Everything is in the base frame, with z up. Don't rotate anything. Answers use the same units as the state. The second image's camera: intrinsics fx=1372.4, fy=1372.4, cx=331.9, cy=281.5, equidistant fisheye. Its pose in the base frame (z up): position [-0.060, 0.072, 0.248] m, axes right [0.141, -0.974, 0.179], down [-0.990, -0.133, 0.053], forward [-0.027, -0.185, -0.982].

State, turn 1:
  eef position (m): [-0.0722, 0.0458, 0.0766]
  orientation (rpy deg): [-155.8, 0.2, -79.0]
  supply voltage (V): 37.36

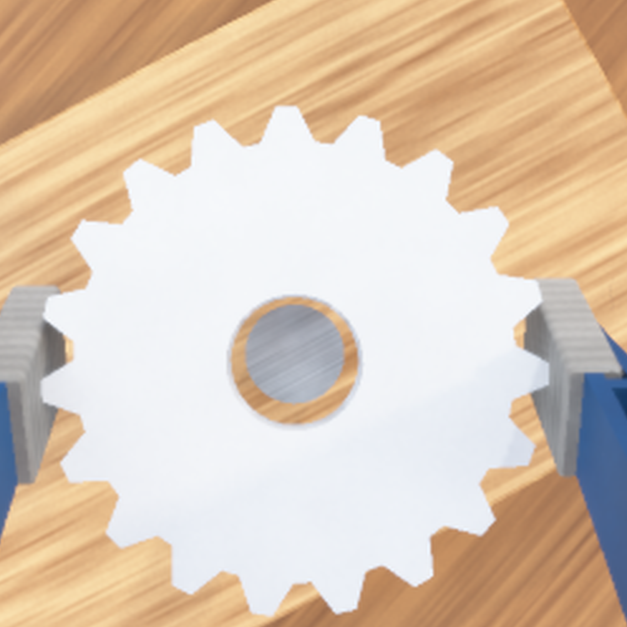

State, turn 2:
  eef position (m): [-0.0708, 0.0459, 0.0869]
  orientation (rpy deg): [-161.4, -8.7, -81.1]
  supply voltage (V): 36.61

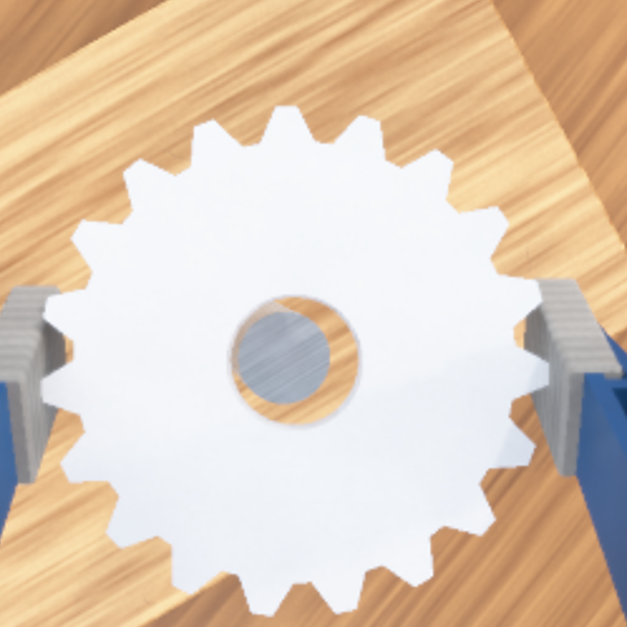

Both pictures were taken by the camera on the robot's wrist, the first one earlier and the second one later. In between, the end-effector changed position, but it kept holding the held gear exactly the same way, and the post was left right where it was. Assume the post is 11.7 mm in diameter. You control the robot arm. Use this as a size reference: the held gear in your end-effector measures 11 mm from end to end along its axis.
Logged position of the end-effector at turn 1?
[-0.0722, 0.0458, 0.0766]
